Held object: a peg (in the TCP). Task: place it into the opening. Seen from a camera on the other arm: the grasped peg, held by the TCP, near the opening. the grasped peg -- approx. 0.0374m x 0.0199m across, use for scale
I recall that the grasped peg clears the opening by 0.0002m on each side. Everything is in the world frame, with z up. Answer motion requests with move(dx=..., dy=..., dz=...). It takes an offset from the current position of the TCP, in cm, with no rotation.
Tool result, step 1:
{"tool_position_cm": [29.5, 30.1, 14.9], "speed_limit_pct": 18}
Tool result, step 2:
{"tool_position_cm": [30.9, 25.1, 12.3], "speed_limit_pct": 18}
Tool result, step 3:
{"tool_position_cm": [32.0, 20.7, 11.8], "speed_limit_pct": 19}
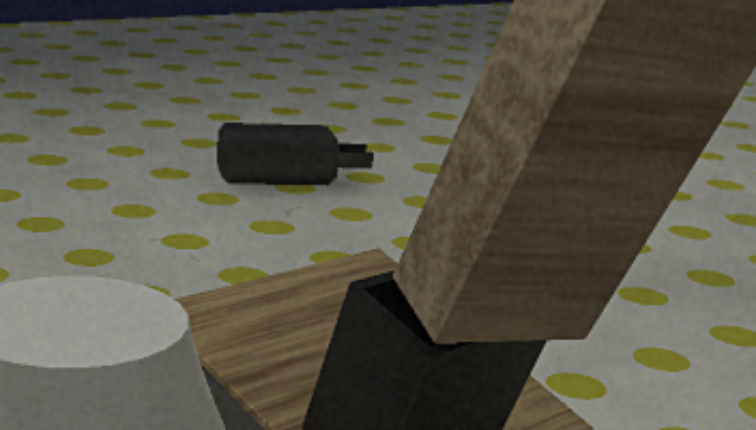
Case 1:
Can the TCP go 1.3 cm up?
move(dx=0.0, dy=0.0, dz=1.3)
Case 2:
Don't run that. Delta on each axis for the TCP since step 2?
[1.1, -4.4, -0.5]
